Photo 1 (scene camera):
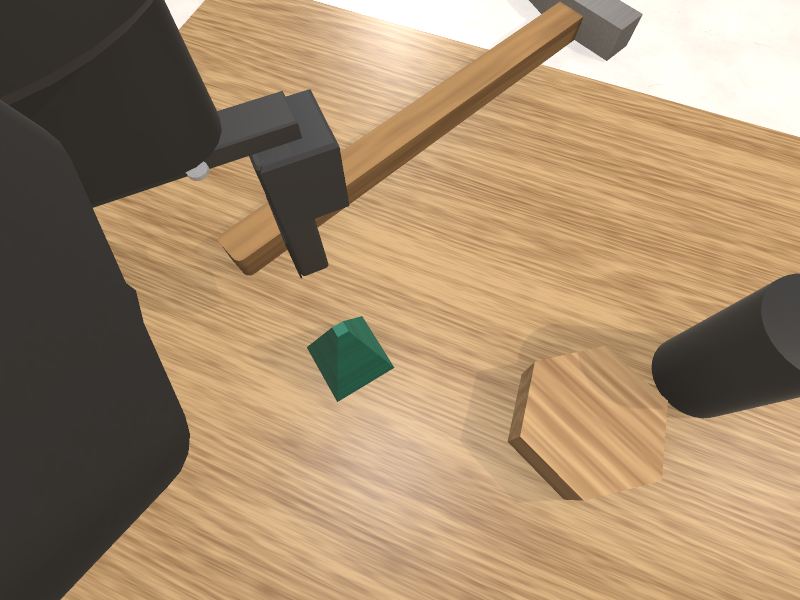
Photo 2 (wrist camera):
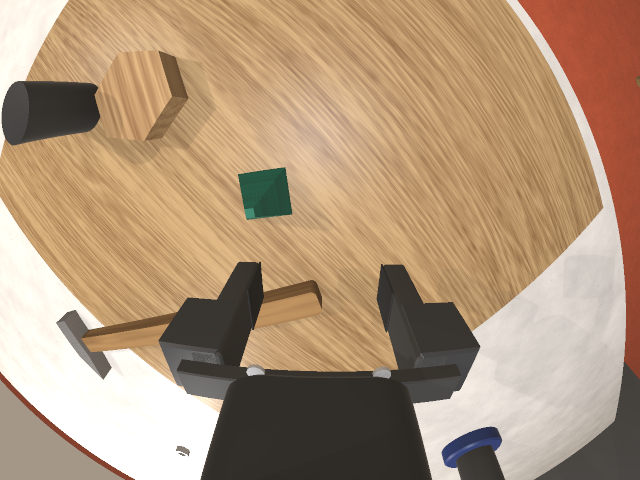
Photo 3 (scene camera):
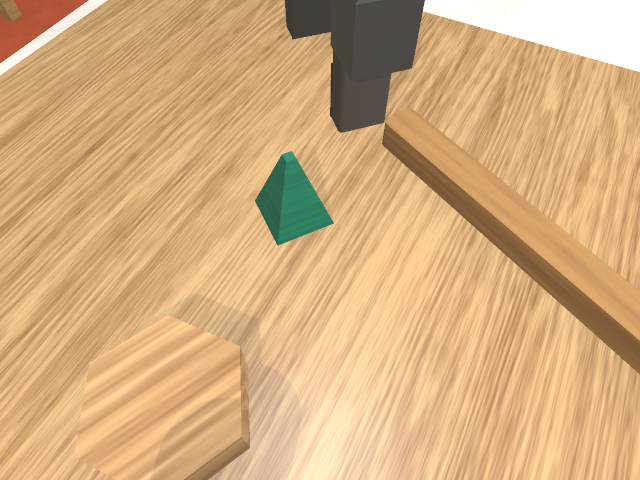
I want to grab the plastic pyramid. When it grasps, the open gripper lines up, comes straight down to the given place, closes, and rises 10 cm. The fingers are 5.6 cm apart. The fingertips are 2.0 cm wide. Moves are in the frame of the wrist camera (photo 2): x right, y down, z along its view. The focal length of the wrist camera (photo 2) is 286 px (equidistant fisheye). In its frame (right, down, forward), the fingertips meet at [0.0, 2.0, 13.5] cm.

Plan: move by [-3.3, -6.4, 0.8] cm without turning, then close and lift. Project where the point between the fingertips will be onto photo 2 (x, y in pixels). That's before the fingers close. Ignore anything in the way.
[257, 154]

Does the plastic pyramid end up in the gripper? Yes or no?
No
